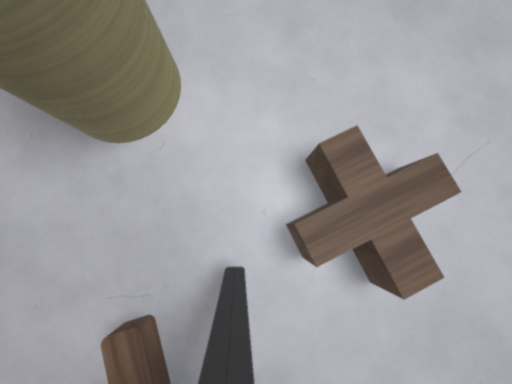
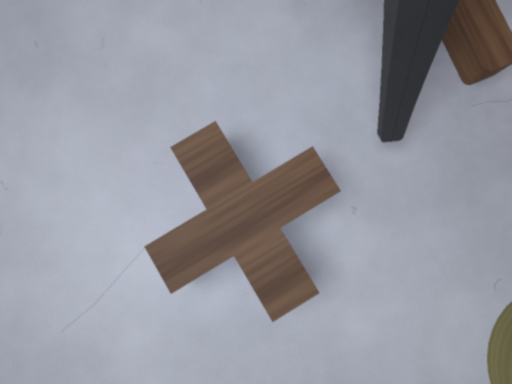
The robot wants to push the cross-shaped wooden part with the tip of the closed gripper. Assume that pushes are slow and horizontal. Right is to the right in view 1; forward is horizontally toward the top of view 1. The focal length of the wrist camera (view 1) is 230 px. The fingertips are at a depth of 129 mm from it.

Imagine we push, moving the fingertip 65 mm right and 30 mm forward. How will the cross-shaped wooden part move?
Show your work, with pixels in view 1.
The push goes from [235, 269] to [346, 215].
In view 1, it goes mostly right.
The center of mass is at [364, 209].
The push's line passes through the center of mass.
Pushing right, through the center of mass, slides it with almost no turn.
Answer: It slides along with almost no turn.
